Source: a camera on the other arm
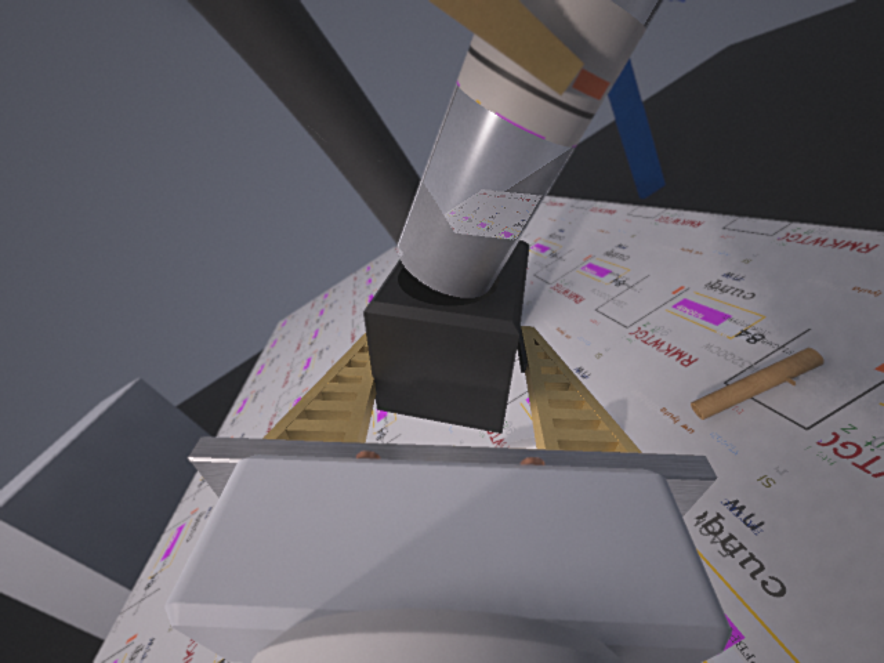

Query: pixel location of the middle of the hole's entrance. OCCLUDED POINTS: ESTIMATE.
(448, 277)
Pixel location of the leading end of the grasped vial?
(444, 266)
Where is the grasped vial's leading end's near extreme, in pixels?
(442, 293)
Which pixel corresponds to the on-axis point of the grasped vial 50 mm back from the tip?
(550, 45)
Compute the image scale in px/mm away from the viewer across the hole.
1.8
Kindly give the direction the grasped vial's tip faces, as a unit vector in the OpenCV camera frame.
[-0.38, 0.68, 0.63]
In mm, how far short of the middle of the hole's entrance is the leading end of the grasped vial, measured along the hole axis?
4.5 mm
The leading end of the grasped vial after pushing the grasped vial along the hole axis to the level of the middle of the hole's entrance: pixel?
(444, 281)
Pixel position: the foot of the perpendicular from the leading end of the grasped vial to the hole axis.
(448, 262)
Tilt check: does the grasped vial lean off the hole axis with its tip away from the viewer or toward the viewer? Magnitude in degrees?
Away, 5 deg
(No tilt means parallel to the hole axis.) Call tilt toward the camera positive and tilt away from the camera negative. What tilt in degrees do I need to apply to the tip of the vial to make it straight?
+5°
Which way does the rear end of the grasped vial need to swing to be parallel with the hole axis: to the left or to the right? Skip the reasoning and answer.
Left
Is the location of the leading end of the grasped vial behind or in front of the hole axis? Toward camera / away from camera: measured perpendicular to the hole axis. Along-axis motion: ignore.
In front
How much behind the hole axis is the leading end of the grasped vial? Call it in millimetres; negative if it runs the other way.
-2.1
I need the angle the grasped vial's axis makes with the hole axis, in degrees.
22 deg
